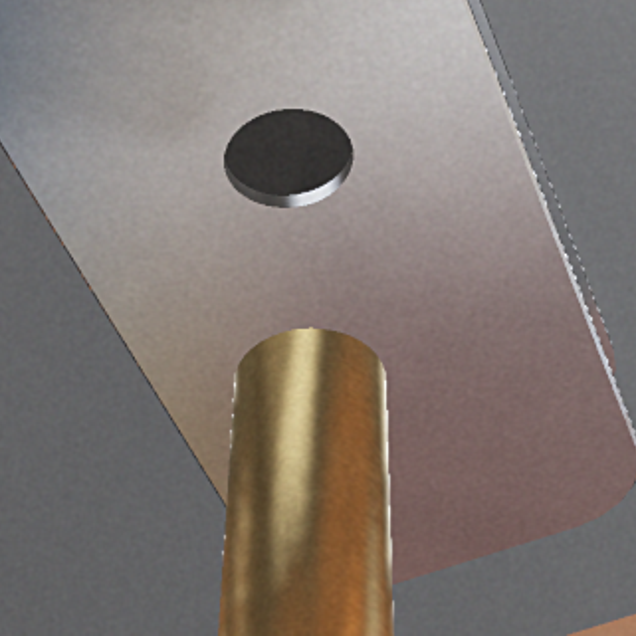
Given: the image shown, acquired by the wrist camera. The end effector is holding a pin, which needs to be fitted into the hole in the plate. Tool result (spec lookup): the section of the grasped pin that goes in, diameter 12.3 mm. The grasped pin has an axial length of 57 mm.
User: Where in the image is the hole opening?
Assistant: (289, 159)
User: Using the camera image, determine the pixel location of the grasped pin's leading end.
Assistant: (310, 382)
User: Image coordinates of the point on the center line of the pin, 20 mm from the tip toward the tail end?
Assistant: (306, 598)
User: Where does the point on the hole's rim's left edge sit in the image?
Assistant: (223, 165)
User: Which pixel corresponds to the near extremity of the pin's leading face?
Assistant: (306, 328)
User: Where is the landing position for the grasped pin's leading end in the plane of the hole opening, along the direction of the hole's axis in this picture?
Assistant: (290, 125)
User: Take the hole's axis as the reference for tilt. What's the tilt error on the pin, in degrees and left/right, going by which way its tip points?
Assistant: 4° right
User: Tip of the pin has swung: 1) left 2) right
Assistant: 2
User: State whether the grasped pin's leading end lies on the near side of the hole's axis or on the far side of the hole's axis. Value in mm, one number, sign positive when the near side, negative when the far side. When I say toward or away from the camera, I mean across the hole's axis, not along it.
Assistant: 4.3
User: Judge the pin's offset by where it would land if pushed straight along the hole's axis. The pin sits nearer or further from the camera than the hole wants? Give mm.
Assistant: Nearer, 4.3 mm.
